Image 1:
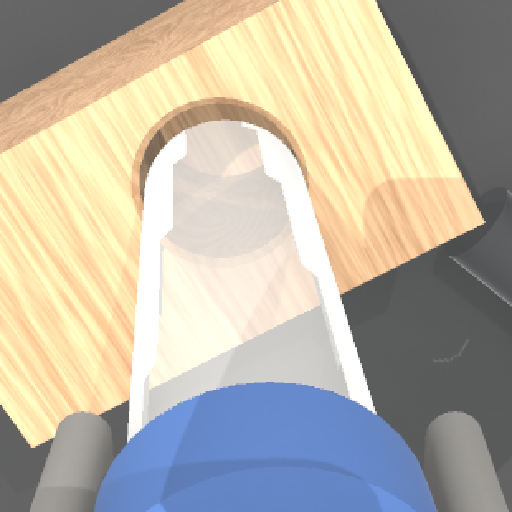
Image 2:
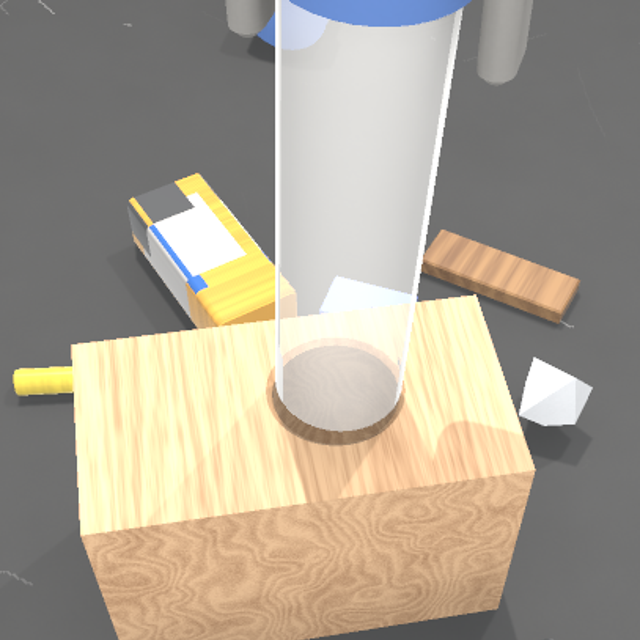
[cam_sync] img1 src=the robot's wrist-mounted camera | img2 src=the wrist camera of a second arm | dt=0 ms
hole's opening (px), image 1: [219, 184]
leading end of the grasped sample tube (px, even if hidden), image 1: [225, 196]
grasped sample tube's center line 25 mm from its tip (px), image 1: [231, 252]
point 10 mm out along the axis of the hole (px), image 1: [218, 203]
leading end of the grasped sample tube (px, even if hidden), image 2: [338, 382]
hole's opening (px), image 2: [335, 389]
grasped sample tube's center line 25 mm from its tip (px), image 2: [344, 302]
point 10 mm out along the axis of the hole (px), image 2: [335, 359]
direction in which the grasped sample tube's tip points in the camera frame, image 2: [-0.06, 0.54, 0.84]
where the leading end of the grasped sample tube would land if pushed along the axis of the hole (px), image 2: [338, 393]
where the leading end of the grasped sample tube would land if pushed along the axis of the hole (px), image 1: [225, 189]
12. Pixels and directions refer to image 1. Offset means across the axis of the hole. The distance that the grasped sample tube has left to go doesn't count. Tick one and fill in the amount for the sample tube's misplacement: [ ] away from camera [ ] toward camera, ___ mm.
Away from camera, 0.8 mm
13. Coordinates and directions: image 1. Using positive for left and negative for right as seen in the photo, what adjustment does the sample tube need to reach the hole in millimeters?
+1.0 mm
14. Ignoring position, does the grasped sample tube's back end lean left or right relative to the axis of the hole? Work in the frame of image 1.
right
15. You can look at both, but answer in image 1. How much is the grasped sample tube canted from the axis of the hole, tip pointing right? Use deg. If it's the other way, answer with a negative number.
-3.0
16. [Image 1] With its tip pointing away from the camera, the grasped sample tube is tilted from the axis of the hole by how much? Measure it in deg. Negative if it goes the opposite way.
-0.9
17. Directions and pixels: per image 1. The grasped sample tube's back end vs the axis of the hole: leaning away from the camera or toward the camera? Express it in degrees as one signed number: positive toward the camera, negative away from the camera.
-0.9
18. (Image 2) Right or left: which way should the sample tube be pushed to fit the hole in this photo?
It should be pushed to the left.
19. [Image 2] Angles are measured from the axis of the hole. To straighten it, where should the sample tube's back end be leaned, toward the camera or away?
It should be leaned away from the camera.
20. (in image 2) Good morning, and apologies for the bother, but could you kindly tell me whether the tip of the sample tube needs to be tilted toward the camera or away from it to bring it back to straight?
Toward
